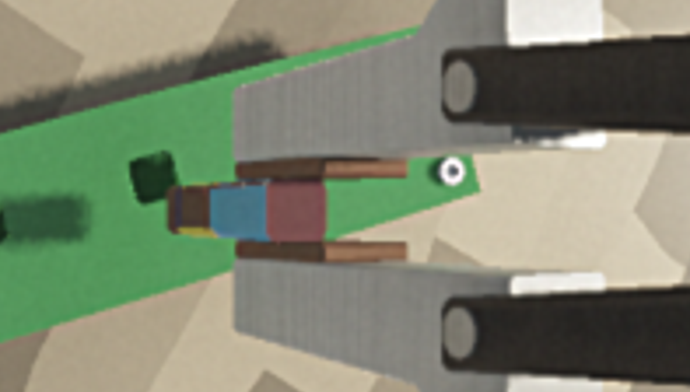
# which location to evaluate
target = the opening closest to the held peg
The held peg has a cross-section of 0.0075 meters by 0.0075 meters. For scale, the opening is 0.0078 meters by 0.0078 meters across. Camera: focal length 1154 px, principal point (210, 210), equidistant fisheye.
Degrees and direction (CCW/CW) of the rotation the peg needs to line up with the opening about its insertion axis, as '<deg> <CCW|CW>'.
15.8 CCW
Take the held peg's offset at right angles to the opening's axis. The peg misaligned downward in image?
Yes
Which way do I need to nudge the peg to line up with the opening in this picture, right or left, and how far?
Left, 3 mm
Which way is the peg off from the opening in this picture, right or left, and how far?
Right, 3 mm
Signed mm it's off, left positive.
-3 mm
